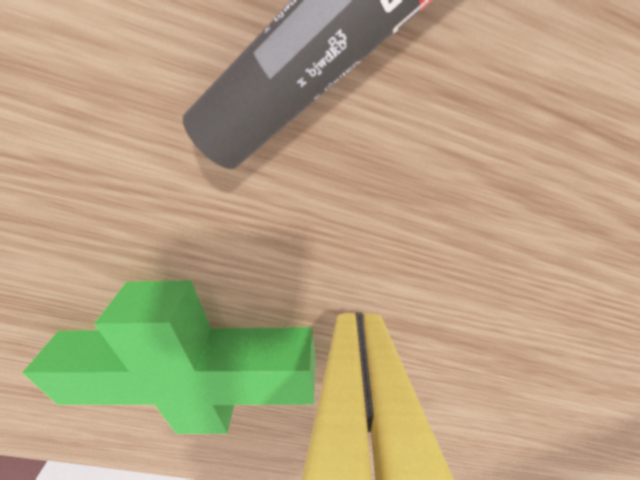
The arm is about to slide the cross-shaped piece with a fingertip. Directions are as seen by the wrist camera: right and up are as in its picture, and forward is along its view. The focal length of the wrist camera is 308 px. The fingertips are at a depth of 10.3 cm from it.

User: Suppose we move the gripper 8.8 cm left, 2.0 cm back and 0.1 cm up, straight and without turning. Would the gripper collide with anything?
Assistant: No.
